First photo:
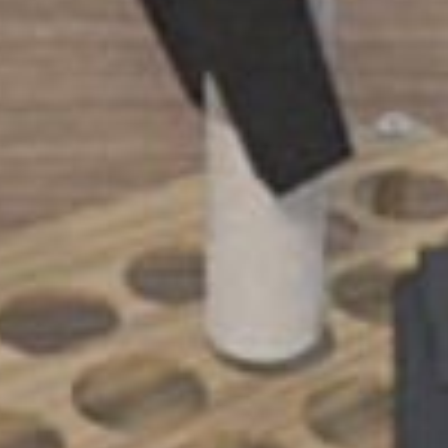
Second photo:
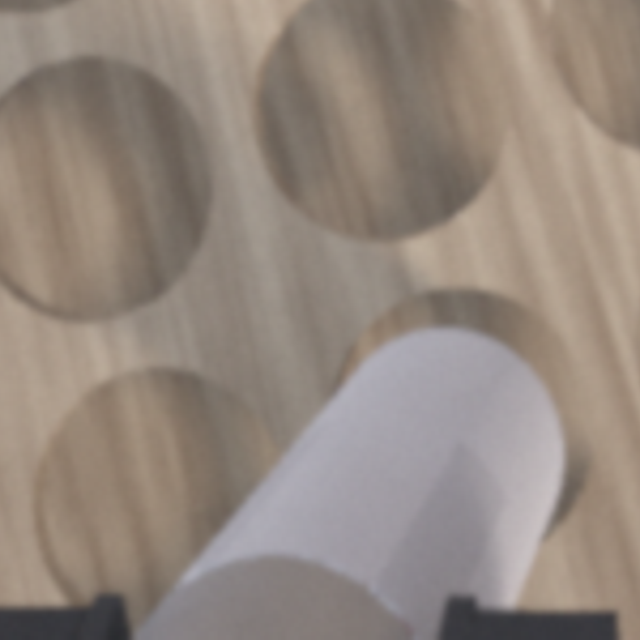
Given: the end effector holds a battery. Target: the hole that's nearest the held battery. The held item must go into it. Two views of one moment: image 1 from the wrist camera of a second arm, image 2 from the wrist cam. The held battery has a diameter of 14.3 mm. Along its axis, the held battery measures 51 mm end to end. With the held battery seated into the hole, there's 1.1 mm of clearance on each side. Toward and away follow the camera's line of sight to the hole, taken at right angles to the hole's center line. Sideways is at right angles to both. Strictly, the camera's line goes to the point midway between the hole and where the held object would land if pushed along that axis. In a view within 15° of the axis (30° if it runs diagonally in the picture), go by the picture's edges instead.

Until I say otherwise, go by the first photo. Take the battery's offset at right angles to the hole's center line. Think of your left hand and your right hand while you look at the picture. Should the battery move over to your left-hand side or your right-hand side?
It should move over to the right-hand side.
